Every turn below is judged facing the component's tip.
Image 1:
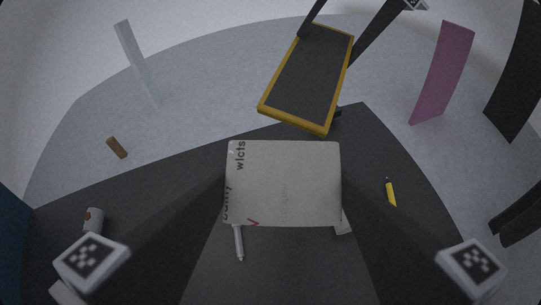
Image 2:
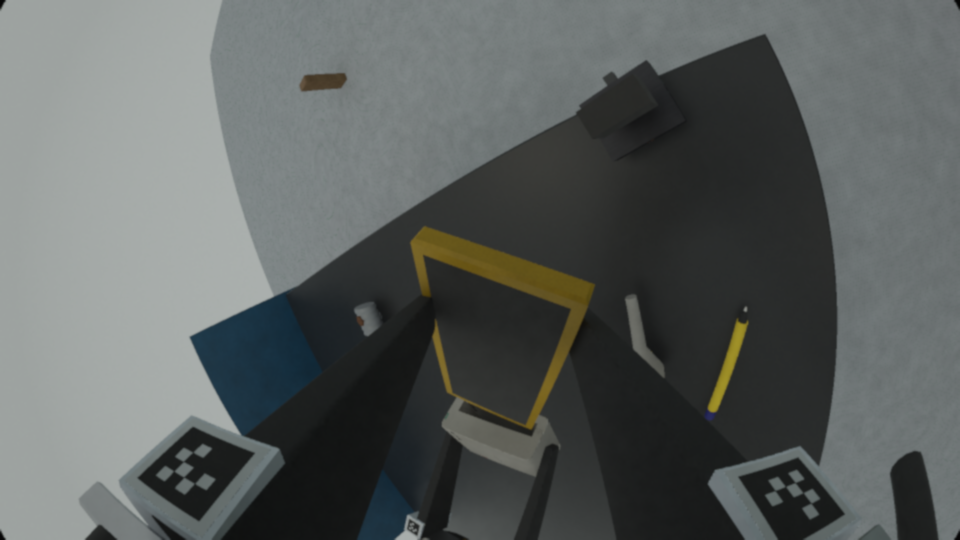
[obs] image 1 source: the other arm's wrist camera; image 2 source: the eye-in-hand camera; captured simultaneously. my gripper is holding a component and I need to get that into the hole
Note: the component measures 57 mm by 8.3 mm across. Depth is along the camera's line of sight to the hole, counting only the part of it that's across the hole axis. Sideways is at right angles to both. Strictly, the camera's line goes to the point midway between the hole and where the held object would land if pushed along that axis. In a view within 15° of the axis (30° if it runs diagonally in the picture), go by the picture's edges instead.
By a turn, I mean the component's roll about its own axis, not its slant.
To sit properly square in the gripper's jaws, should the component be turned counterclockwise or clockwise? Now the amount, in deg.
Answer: clockwise, 21.8°

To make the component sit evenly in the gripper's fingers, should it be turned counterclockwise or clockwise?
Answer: clockwise
